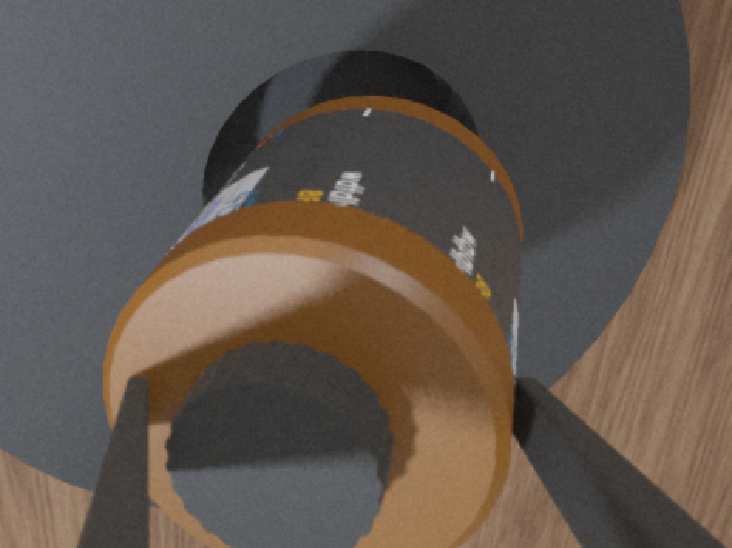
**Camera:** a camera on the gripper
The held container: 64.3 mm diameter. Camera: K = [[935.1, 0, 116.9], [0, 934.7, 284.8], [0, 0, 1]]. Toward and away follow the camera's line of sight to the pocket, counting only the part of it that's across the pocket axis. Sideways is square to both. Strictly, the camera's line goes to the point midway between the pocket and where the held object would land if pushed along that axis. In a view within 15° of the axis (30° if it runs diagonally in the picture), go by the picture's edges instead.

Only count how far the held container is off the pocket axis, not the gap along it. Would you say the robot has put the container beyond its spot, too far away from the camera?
Yes

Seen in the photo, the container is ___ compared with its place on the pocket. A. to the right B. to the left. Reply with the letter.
A

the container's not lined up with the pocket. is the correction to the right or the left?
to the left

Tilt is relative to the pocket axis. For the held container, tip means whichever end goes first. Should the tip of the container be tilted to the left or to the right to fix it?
The tip should be tilted to the left.

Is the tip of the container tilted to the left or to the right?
The tip is tilted to the right.

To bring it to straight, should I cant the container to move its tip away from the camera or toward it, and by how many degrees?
Tip toward the camera, 15°

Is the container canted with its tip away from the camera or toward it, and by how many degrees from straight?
Tip away from the camera, 15°
